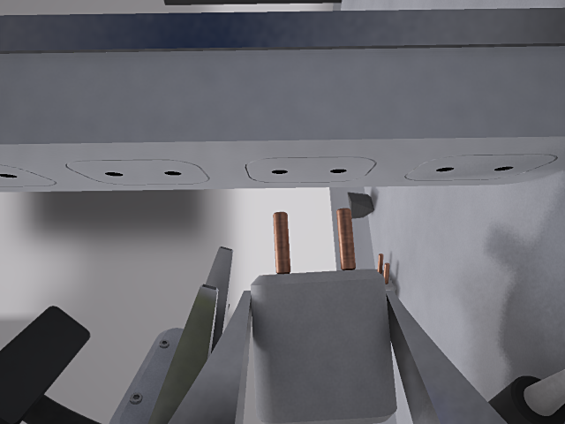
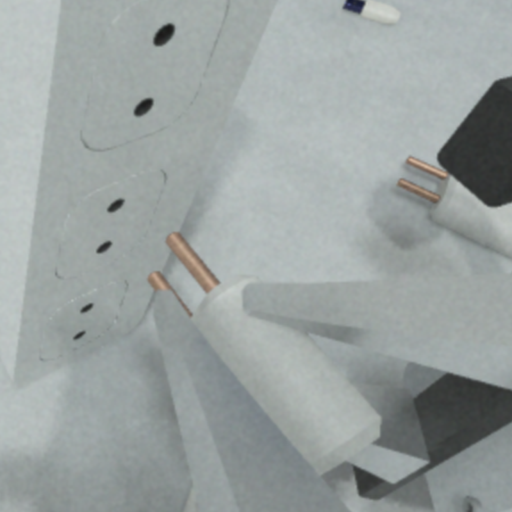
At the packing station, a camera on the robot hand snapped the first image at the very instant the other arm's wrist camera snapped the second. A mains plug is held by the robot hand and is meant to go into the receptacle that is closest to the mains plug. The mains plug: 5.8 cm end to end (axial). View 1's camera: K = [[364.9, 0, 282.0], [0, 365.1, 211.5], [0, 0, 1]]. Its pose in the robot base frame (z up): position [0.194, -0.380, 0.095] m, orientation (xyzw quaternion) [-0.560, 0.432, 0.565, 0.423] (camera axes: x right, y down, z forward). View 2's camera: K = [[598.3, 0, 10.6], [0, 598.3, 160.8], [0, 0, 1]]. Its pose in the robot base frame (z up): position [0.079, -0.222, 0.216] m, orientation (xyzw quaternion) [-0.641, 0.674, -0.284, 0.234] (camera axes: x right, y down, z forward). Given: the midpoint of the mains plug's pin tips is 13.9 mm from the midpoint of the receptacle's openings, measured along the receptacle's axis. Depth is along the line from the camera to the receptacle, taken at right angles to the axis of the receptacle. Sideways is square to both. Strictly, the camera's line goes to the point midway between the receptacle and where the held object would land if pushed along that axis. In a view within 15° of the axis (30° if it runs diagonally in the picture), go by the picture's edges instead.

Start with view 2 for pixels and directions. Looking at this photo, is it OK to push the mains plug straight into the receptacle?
Not yet. Swing the mains plug's tail end 2° nearer to the camera, pivoting on its tip. Move the mains plug 6.1 mm to the left and 3.7 mm nearer to the camera. Then guide it straight in.
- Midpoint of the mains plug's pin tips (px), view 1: (311, 210)
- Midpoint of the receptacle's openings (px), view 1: (309, 171)
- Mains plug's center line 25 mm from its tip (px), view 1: (317, 296)
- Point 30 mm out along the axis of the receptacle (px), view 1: (311, 265)
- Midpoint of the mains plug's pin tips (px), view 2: (161, 256)
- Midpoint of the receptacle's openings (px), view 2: (109, 227)
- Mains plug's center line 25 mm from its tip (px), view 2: (224, 336)
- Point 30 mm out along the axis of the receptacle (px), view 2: (178, 316)
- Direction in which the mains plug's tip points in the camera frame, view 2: [-0.47, -0.69, 0.55]
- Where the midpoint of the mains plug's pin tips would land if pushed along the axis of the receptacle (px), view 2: (131, 218)
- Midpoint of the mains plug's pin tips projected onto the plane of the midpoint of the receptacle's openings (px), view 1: (310, 165)
